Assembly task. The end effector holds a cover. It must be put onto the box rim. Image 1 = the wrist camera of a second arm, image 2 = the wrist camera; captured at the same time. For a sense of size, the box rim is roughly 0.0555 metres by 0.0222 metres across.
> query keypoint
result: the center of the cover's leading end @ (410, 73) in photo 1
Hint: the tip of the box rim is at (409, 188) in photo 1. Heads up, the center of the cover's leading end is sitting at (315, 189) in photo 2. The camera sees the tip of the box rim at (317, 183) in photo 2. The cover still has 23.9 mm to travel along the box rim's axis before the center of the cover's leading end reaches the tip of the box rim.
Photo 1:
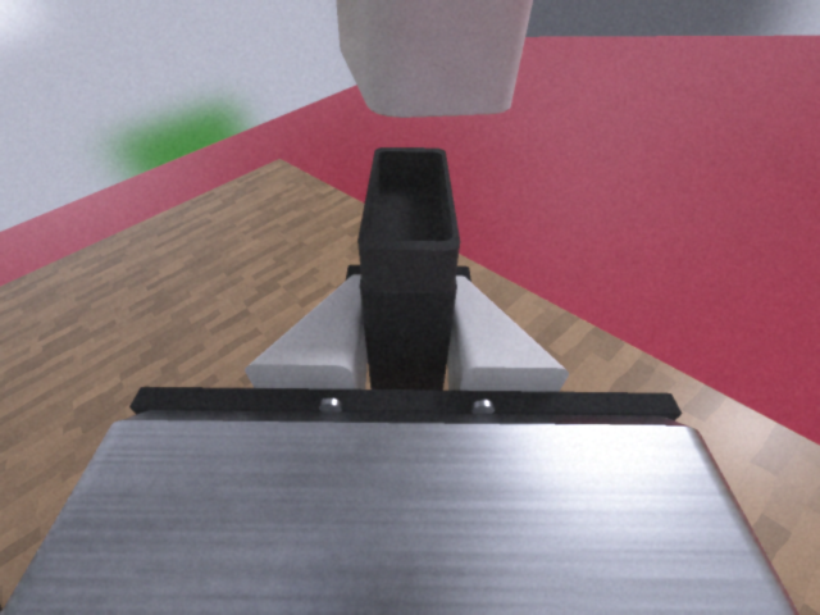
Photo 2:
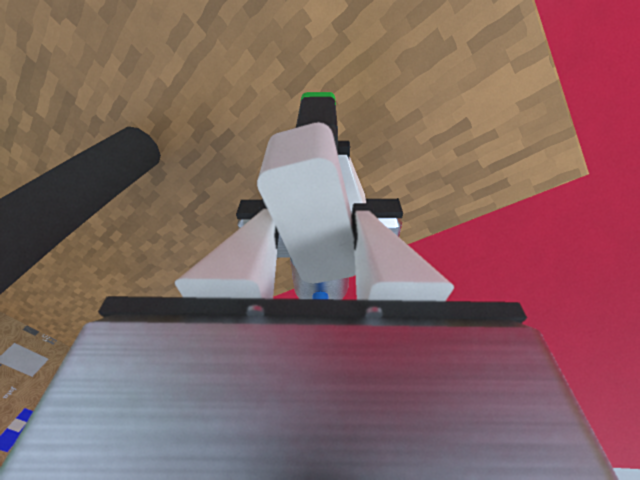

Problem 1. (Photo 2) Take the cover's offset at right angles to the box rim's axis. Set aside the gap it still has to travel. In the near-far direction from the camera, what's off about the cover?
It's too near the camera.

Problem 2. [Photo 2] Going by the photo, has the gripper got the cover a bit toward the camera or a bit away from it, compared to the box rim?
A bit toward the camera, 10 mm.

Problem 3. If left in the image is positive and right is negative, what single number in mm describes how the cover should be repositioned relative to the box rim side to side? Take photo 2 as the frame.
-1 mm

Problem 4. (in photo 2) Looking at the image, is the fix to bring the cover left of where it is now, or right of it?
The fix is to bring it right.

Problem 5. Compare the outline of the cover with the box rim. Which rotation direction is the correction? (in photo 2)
Clockwise

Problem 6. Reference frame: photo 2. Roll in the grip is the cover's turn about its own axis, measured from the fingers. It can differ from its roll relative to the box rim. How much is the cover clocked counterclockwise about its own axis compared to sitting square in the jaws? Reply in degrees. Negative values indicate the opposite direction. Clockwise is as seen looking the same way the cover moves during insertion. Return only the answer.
16

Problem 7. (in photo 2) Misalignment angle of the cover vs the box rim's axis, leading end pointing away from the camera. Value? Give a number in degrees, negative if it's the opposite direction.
0

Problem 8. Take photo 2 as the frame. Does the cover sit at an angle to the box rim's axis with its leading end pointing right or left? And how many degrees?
left, 1 deg
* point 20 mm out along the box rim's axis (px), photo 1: (410, 104)
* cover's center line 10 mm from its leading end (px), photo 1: (412, 20)
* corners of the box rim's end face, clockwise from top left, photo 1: (375, 146), (445, 147), (461, 250), (355, 249)
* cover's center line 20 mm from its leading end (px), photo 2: (315, 215)
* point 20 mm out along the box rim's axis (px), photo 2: (316, 203)
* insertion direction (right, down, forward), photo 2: [0.01, -0.67, 0.74]
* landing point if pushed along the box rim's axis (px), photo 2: (316, 166)
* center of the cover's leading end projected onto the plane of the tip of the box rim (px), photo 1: (409, 171)

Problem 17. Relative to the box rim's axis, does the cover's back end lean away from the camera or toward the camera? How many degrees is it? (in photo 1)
0 deg

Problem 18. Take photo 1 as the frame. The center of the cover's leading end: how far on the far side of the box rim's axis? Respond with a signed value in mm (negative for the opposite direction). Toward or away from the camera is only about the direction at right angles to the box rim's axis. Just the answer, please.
10

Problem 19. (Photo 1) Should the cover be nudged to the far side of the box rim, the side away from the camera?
No
